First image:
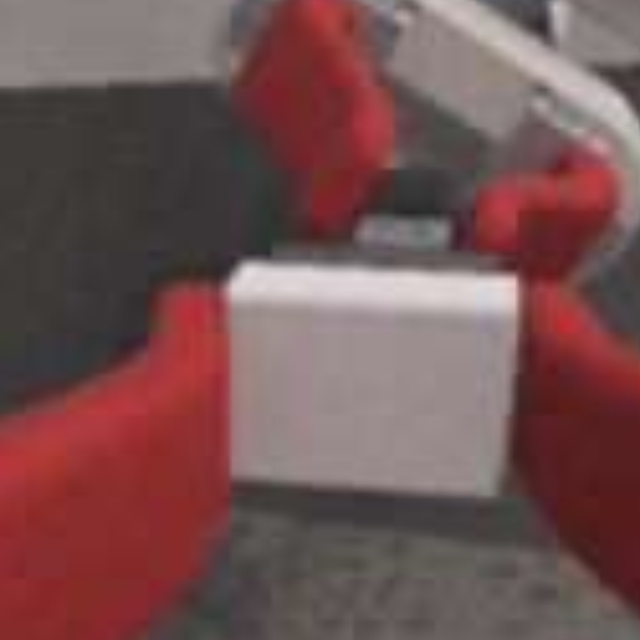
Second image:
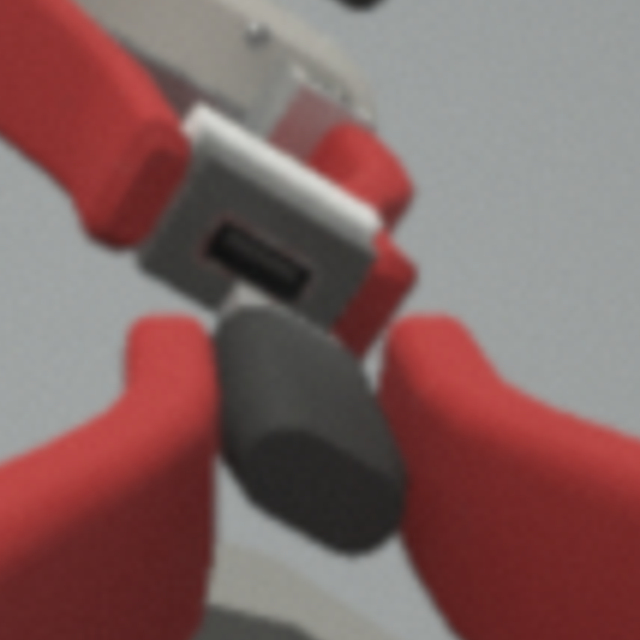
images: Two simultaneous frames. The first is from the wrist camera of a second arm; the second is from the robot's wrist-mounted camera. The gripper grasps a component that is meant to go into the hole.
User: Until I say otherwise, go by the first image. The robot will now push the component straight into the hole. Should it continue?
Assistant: Yes. It's lined up and straight, so guide it straight in.

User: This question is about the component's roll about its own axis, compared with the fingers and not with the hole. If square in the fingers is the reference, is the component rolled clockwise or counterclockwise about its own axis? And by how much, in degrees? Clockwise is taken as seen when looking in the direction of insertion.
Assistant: clockwise, 31°
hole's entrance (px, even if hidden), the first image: [383, 321]
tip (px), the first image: [399, 257]
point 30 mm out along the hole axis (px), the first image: [400, 252]
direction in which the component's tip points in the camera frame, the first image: [-0.19, 0.31, -0.93]
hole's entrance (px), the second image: [257, 263]
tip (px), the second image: [277, 331]
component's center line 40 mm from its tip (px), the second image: [318, 483]
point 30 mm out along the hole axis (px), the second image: [279, 338]
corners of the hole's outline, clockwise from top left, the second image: [223, 217], [315, 272], [291, 309], [199, 254]
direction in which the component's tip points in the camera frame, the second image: [0.02, -0.31, 0.95]
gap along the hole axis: 0.0275 m
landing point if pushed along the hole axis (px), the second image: [257, 263]
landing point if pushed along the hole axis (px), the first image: [383, 321]
